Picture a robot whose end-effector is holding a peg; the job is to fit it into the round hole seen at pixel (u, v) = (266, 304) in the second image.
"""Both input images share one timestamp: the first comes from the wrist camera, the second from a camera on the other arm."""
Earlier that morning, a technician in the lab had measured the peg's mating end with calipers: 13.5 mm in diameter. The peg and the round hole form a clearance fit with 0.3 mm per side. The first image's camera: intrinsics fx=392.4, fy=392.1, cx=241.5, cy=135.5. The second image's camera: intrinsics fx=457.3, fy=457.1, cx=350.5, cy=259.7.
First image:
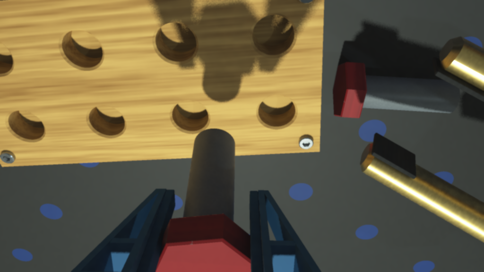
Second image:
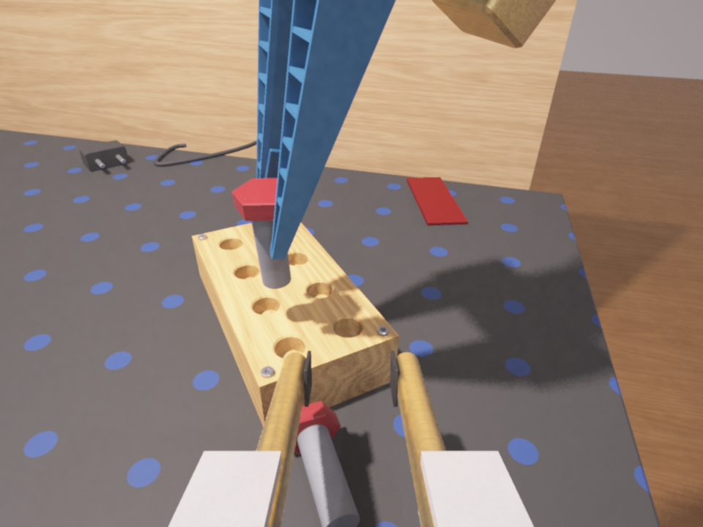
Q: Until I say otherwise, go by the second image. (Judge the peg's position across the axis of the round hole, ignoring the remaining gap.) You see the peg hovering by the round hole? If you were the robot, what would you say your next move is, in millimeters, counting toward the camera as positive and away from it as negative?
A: -10.8 mm
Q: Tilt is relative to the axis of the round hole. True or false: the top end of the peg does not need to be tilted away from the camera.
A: False
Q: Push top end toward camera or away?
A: away
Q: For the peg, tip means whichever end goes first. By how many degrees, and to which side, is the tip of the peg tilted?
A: 3° to the right
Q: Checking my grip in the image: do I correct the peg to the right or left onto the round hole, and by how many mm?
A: Left, 6.3 mm
